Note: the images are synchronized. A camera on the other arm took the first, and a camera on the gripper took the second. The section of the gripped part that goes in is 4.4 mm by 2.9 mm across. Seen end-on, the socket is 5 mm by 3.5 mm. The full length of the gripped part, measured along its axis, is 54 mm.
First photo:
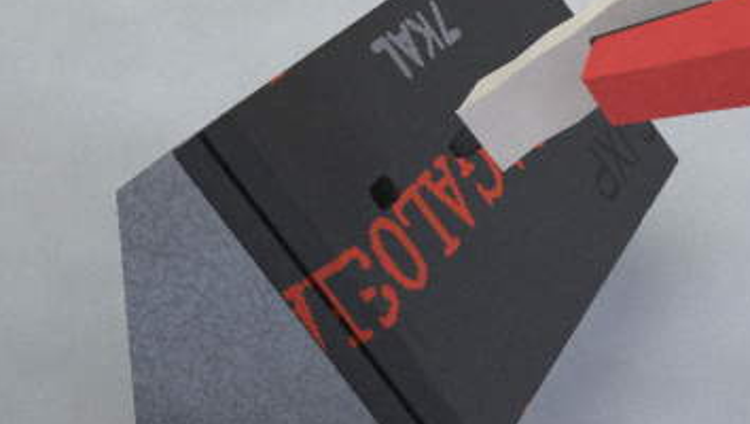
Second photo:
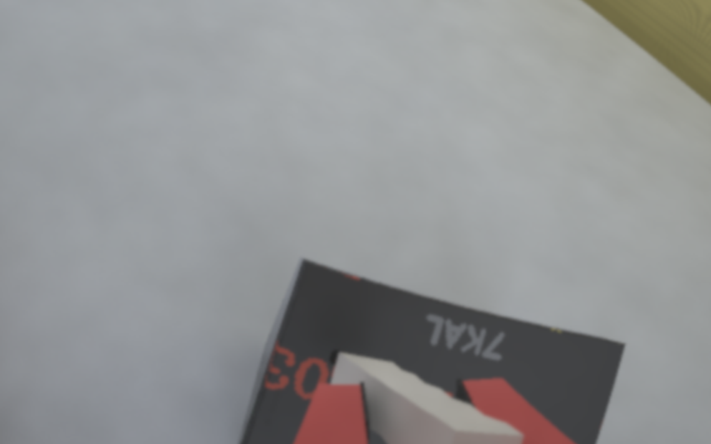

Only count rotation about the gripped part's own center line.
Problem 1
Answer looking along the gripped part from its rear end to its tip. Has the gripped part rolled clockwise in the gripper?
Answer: Yes

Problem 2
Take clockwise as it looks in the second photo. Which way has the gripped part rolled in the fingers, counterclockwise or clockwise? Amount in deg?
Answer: 15 degrees clockwise

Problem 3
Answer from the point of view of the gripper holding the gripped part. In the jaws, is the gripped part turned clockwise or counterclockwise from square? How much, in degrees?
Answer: 15 degrees clockwise
